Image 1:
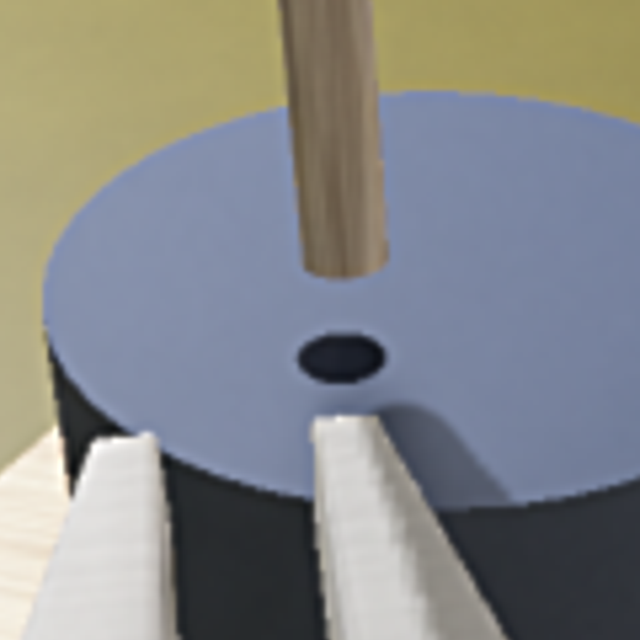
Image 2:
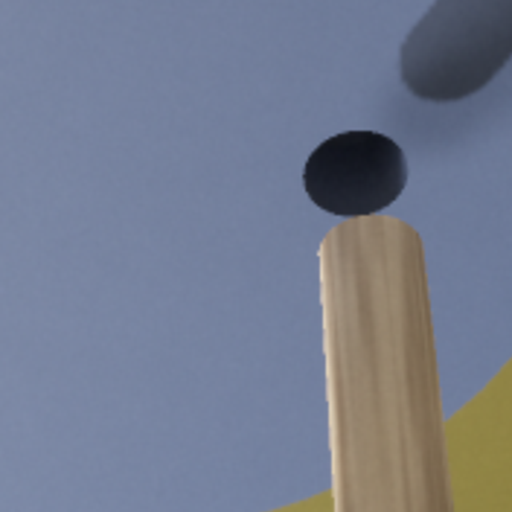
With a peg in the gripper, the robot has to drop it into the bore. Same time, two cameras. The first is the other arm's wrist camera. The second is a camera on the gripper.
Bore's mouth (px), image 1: (341,357)
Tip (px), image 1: (345,260)
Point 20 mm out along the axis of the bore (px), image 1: (336,185)
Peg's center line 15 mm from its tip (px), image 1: (334,116)
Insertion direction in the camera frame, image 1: [0.01, 0.85, 0.53]
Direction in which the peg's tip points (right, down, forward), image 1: [0.06, 0.90, 0.43]
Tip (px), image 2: (371,252)
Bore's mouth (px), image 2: (356,174)
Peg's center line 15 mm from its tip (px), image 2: (383,390)
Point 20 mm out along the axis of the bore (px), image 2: (390,324)
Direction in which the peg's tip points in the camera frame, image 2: [-0.13, -0.75, 0.65]
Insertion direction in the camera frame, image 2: [-0.21, -0.68, 0.70]
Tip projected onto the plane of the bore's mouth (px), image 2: (353,169)
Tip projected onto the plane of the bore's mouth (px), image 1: (348,357)

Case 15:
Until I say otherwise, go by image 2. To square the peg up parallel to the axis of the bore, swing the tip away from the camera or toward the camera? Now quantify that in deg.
4.8° away

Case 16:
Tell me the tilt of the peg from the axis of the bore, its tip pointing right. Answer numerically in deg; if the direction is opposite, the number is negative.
5.3

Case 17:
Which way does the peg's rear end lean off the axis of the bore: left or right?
Left

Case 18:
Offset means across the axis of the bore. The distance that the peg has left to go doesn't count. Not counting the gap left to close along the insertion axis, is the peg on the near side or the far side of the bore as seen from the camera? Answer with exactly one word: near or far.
near

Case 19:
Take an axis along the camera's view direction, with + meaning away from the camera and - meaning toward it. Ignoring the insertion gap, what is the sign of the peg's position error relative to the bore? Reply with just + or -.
-
